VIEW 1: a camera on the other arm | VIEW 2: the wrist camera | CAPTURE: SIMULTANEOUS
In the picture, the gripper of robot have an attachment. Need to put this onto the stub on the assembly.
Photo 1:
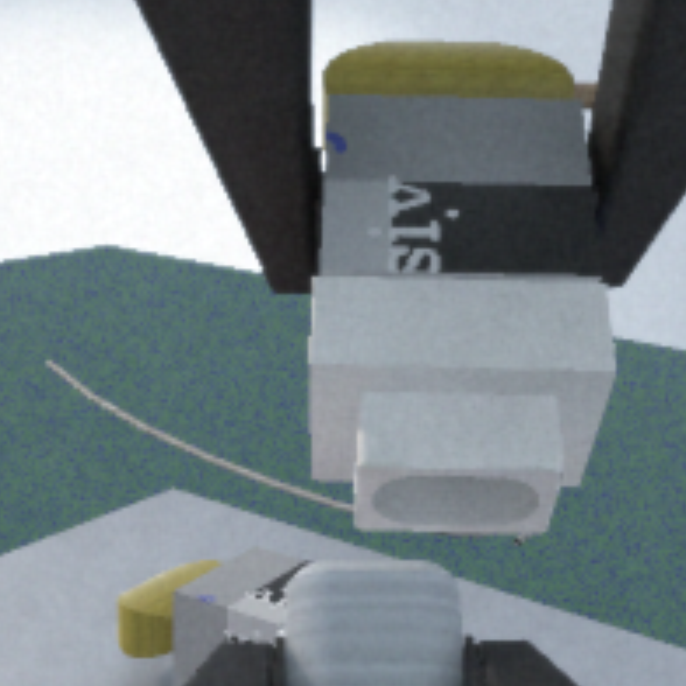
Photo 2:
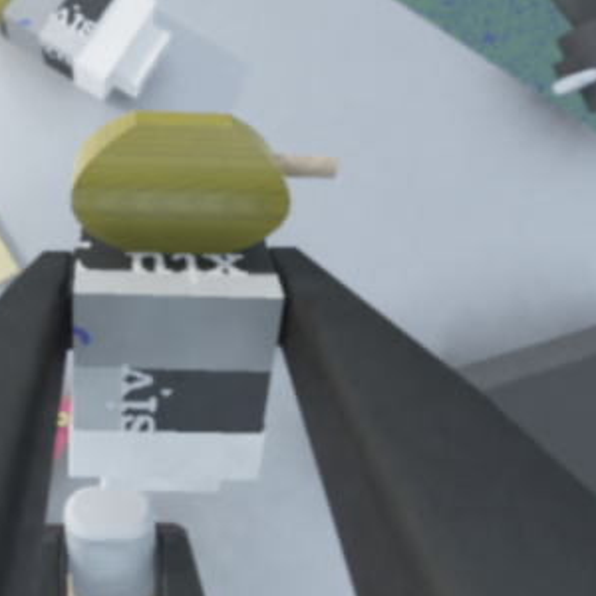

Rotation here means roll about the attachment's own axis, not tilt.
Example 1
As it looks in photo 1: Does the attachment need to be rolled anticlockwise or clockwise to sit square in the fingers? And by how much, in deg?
0°
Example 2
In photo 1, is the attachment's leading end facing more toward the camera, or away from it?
Toward
